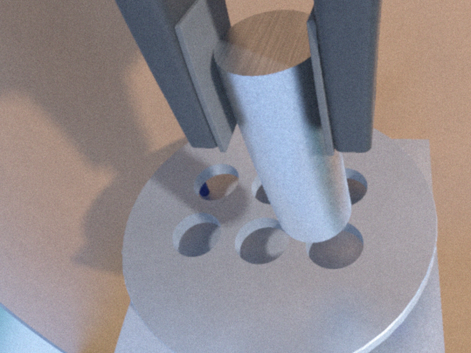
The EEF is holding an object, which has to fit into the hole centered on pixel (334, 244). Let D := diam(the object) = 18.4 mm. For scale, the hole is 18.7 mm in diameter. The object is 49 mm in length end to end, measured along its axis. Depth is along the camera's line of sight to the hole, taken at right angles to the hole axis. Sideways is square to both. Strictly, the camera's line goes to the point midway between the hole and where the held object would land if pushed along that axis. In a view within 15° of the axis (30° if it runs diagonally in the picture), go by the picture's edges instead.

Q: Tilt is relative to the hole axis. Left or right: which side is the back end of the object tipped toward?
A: Left
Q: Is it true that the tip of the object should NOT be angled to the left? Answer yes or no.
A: no
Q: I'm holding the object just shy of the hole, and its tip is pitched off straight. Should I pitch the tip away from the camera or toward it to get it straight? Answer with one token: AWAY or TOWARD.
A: TOWARD
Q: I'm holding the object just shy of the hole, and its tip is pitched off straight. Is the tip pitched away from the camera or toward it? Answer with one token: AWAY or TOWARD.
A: AWAY
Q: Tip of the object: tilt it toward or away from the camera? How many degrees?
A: Toward, 6°
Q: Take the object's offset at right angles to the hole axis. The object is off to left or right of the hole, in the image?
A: Left
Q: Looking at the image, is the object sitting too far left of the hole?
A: Yes
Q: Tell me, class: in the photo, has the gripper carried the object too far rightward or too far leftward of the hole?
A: It has carried it too far leftward.
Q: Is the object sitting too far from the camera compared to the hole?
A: No
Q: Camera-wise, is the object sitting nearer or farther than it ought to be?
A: nearer
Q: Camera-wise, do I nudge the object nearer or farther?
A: farther
